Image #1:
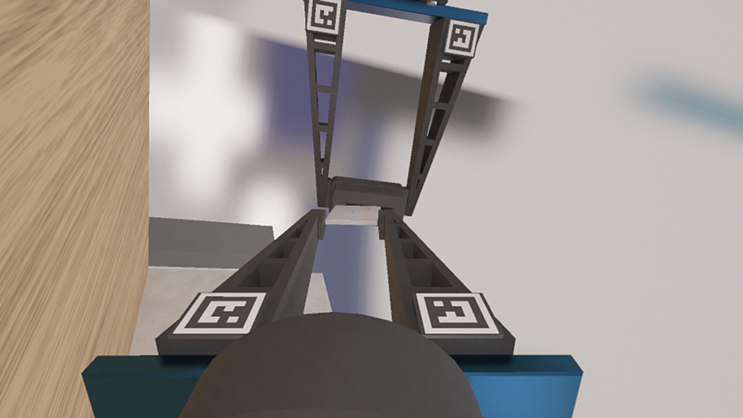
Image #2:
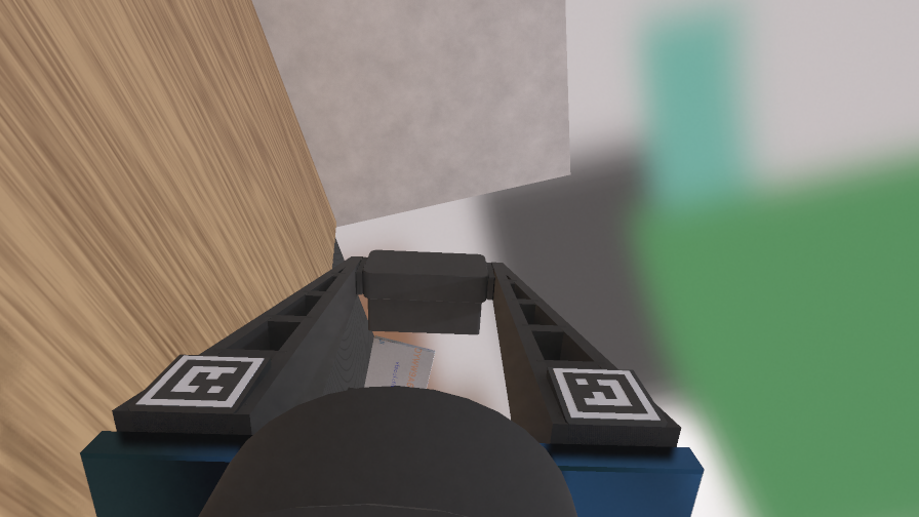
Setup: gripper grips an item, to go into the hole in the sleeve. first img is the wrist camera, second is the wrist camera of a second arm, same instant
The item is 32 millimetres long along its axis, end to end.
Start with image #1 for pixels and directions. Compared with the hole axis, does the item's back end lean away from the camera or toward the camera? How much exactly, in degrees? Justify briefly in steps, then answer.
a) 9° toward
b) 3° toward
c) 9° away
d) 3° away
Leading end at [357, 207]
30 mm back along its center line: [351, 221]
If it were straight, that would be at [361, 229]
The difference has a component of 9.2 px toward the camera
At about 1.99 px/mm, that's 9.2 / 1.99 = 4.6 mm
Its back end leans asin(4.6 / 30) = 9° that way, so its leading end points away from the camera
So: a
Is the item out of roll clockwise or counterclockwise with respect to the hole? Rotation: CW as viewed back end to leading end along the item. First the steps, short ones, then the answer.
Across its leading end, its midline runs from [335, 207] to [380, 208]
Matched to the hole, that would run from [335, 204] to [380, 211]
So it's rolled about 7° counterclockwise
So: counterclockwise
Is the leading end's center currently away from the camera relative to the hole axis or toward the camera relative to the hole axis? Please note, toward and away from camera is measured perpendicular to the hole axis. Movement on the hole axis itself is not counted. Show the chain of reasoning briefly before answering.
Image #1: leading end at [357, 207], hole at [369, 209]
Image #2: leading end at [405, 343], hole at [425, 320]
Let g be the gap along the axis, d the offset away from image #1's camera, and s the offset to the right in image #1
s ≈ -5.7 mm
In image #1 it looks -2.6 mm out along the axis: 0.35 g + 0.94 d + 0.03 s = -2.6
In image #2 it looks 9.2 mm out along the axis: 0.87 g - 0.45 d + 0.18 s = 9.2
Solving: g = 8.7 mm, d = -5.8 mm
So: toward
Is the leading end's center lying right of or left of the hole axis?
left
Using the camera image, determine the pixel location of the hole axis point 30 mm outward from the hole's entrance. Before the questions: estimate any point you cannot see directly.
[374, 230]
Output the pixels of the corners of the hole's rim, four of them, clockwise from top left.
[346, 203], [392, 208], [391, 215], [345, 210]
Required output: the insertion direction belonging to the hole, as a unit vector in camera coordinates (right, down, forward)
[-0.09, -0.35, 0.93]
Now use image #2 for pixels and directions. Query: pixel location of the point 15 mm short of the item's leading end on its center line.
[397, 377]
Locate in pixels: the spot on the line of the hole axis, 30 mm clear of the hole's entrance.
[423, 385]
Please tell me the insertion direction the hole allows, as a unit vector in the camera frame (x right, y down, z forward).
[0.05, -0.92, -0.38]
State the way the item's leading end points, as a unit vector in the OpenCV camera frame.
[0.22, -0.93, -0.28]
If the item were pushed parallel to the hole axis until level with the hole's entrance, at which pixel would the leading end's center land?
[405, 324]
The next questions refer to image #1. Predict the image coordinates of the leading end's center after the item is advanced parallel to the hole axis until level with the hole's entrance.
[356, 202]
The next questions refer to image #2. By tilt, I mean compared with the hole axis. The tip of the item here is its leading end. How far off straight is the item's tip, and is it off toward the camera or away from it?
5°, away from the camera
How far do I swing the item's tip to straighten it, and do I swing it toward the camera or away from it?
5°, toward the camera
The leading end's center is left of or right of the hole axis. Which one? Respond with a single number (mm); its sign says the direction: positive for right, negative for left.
-7.5
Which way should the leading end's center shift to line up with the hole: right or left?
right
